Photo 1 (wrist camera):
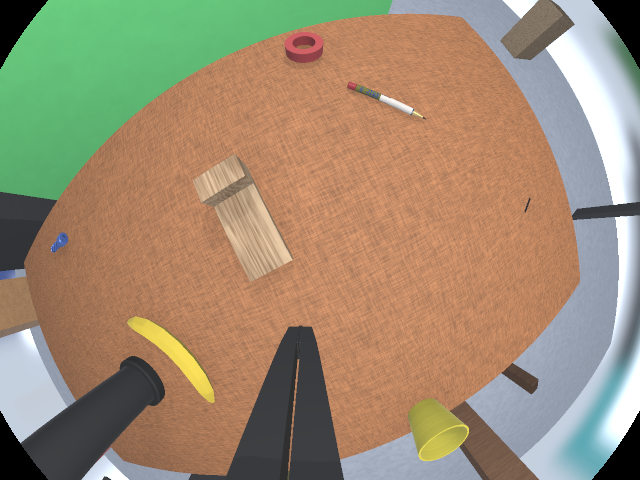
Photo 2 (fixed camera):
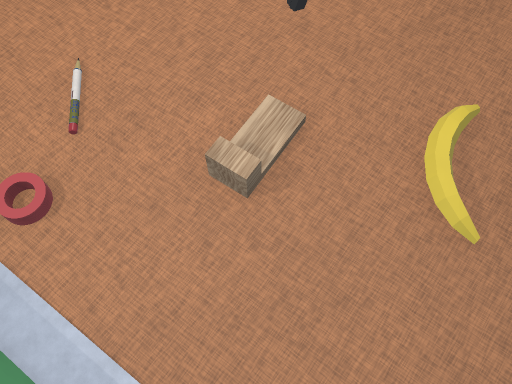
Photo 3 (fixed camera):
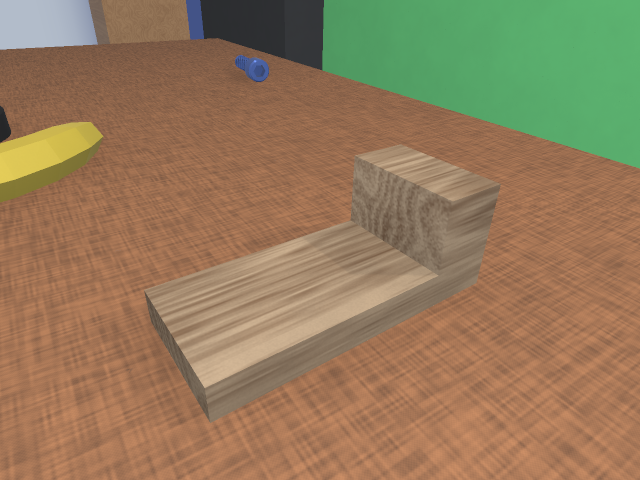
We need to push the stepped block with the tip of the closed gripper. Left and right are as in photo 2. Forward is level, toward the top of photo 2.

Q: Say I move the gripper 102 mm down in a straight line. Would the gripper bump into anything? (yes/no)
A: no
